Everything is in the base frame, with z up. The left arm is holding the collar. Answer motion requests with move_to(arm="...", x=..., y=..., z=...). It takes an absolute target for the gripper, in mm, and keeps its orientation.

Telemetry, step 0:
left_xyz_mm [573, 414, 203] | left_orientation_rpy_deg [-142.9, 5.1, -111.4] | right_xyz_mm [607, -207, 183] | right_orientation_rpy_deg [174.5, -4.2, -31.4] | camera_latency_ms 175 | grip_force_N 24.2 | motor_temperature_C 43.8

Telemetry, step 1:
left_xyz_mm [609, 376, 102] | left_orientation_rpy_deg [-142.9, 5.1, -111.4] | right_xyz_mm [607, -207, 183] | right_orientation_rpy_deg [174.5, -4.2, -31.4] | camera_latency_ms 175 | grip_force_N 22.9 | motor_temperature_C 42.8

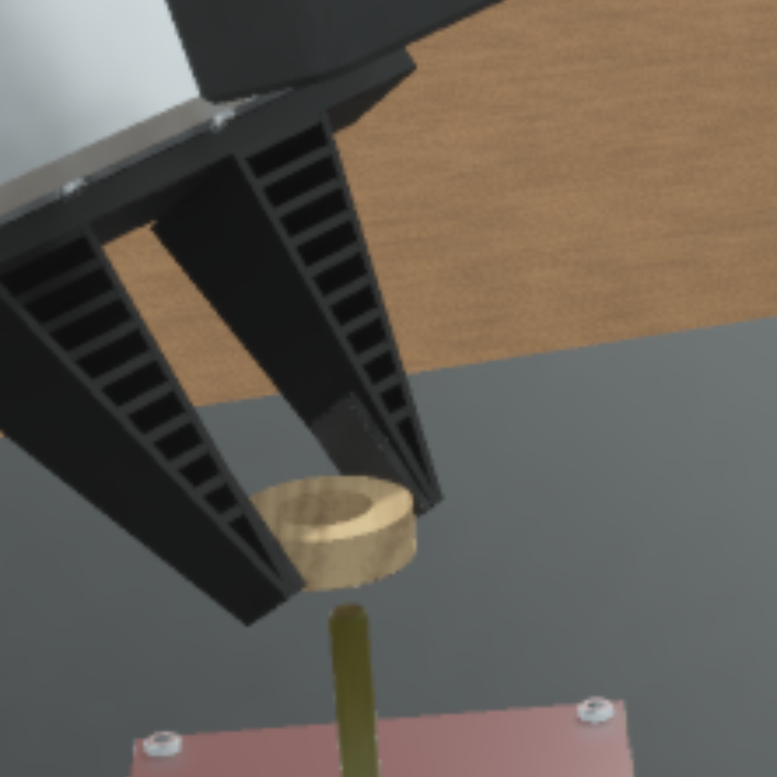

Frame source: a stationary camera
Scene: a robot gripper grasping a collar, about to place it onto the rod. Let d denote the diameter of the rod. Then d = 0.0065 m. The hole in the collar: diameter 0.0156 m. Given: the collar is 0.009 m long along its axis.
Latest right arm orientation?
[174.5, -4.2, -31.4]
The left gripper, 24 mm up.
move_to(arm="left", x=609, y=376, z=126)
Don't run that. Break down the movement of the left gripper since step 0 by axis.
[36, -38, -101]
